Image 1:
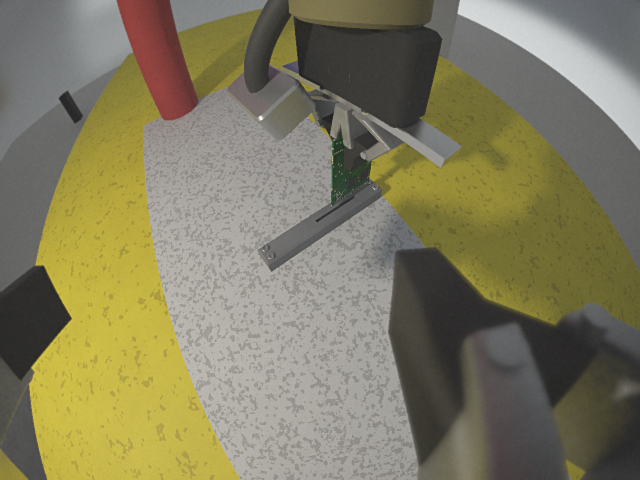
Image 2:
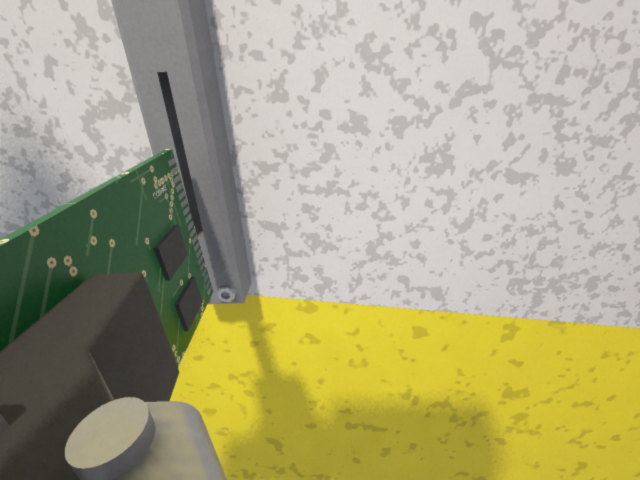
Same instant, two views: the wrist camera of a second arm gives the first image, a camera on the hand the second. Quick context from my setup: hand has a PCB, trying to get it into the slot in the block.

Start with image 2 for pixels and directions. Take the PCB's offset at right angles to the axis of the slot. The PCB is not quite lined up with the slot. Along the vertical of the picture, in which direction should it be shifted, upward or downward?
Upward
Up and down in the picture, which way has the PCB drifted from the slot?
Down
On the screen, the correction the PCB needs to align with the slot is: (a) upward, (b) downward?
(a) upward
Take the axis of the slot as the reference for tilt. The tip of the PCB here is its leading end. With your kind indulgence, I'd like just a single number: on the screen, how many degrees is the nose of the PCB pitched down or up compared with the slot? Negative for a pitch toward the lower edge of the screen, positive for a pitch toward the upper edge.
+2°
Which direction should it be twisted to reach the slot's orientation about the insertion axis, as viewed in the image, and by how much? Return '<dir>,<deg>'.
clockwise,2
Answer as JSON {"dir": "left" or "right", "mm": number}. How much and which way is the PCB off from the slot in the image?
{"dir": "right", "mm": 1.8}
